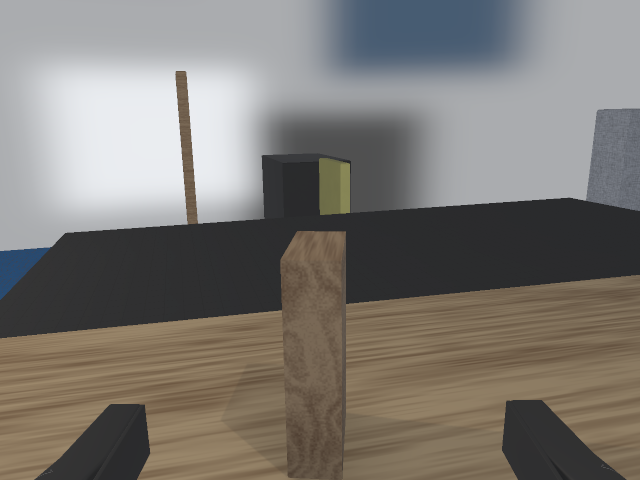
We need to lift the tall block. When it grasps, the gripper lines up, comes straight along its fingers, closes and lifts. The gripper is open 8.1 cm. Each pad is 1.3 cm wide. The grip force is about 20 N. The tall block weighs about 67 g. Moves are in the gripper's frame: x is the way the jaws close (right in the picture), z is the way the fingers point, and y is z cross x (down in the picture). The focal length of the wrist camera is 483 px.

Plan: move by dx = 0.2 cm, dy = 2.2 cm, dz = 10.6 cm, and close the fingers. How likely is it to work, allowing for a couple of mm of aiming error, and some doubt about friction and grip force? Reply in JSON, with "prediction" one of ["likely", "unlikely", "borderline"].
{"prediction": "likely"}
